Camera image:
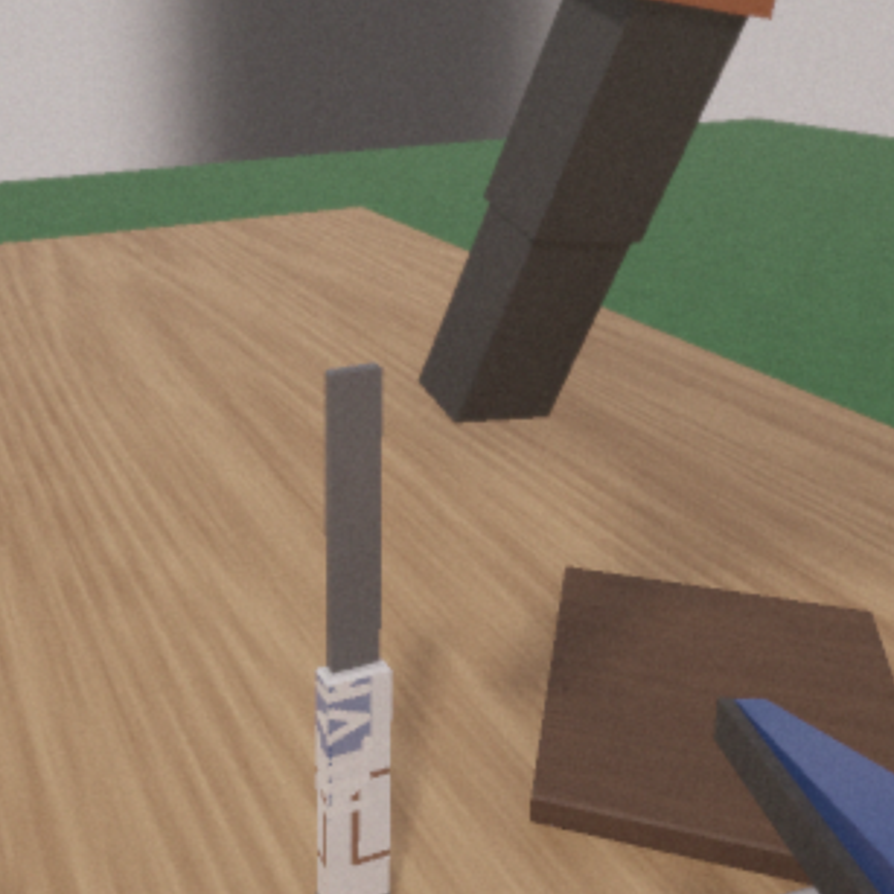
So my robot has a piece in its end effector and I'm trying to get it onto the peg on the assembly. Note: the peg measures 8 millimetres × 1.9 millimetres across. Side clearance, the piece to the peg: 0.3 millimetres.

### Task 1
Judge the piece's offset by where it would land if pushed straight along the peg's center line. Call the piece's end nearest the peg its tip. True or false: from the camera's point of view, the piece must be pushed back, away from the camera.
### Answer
True
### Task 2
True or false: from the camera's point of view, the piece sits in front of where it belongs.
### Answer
True
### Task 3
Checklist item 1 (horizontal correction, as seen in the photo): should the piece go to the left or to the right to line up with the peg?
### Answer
Left
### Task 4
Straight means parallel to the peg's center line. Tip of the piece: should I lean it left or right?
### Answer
Right.
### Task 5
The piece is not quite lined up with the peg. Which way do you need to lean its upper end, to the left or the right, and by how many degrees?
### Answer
To the left, 18.0°
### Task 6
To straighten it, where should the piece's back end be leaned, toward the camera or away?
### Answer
It should be leaned away from the camera.
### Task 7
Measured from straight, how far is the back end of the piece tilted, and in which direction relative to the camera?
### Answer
10.2°, toward the camera
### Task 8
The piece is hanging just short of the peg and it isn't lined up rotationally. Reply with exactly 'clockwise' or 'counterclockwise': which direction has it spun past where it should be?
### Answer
counterclockwise
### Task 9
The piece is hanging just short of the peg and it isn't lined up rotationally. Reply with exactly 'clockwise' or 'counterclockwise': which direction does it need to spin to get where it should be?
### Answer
clockwise
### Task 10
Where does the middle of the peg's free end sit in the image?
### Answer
(353, 366)
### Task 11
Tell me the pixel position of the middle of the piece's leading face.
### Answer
(482, 400)
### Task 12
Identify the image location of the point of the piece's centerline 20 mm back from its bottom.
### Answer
(545, 257)
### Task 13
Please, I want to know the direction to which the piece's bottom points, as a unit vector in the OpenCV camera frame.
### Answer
[-0.25, 0.86, 0.45]
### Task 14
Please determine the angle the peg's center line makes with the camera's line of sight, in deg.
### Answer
70.1
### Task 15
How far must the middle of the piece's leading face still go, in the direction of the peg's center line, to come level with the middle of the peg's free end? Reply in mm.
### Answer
2.5 mm
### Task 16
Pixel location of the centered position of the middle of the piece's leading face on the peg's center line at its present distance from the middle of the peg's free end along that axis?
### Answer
(353, 349)
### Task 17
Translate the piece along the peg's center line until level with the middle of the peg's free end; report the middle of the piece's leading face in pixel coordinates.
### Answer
(482, 419)
